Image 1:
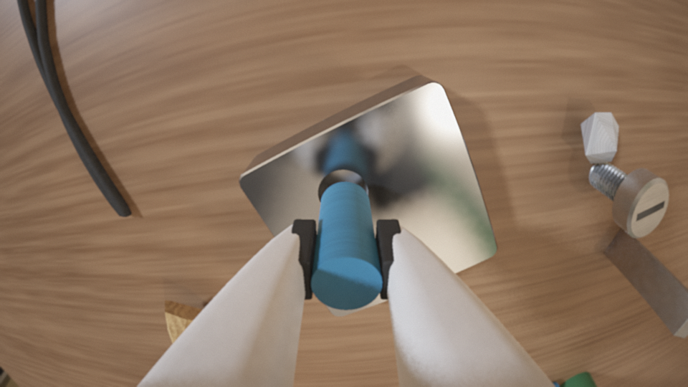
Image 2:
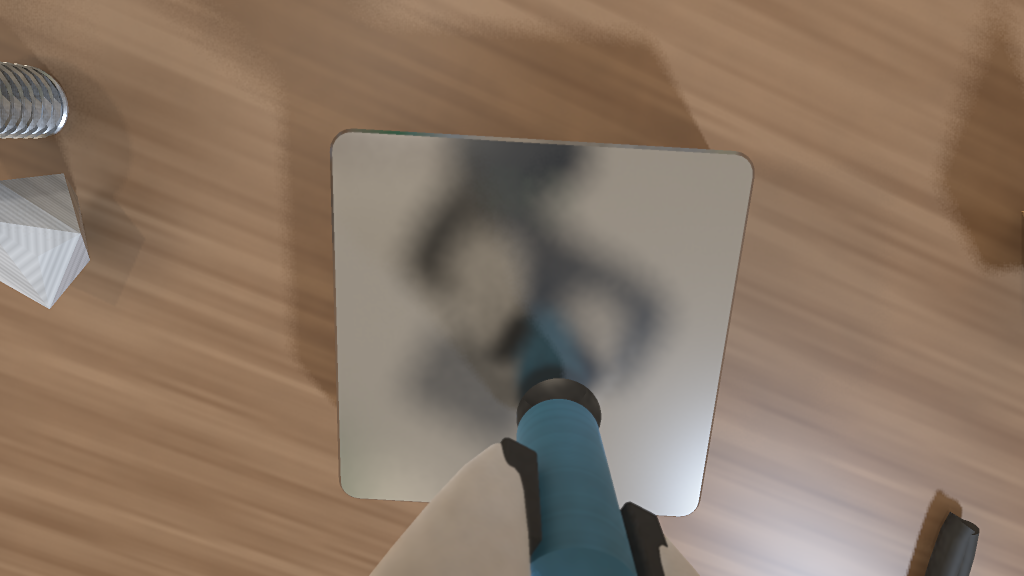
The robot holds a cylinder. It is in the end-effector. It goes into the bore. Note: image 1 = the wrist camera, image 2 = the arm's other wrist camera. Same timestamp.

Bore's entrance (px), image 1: [342, 193]
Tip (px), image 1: [345, 204]
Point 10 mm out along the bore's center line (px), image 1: [342, 206]
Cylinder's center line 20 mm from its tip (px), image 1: [345, 235]
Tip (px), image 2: [557, 436]
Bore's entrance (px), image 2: [558, 417]
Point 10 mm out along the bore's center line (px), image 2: [562, 441]
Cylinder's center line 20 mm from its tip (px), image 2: [564, 497]
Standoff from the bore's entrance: 9 mm
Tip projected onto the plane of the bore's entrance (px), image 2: [555, 416]
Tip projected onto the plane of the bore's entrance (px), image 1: [345, 193]
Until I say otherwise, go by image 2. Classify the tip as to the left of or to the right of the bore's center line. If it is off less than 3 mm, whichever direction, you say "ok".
ok
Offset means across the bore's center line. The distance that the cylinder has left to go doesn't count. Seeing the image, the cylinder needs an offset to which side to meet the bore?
The right
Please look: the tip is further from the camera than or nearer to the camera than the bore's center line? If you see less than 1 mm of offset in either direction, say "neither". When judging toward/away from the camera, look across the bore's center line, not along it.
neither
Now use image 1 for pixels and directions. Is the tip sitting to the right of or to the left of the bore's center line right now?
Right
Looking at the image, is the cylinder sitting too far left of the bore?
No
